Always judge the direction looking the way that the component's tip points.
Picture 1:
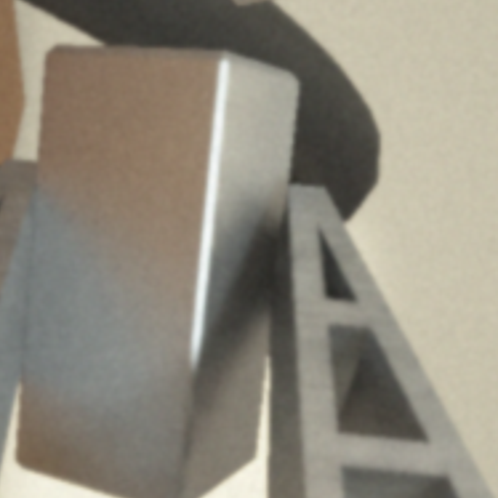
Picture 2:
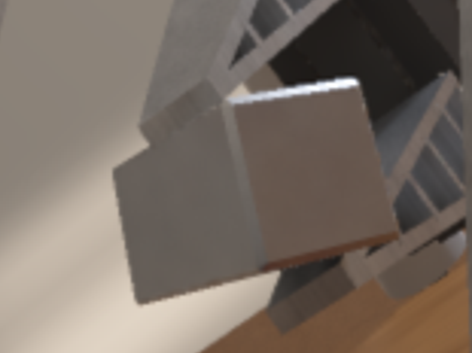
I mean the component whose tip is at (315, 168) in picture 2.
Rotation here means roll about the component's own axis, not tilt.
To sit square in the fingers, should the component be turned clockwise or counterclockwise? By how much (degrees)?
Clockwise, 26°

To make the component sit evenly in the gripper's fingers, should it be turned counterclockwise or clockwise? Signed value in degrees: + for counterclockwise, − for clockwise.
-26
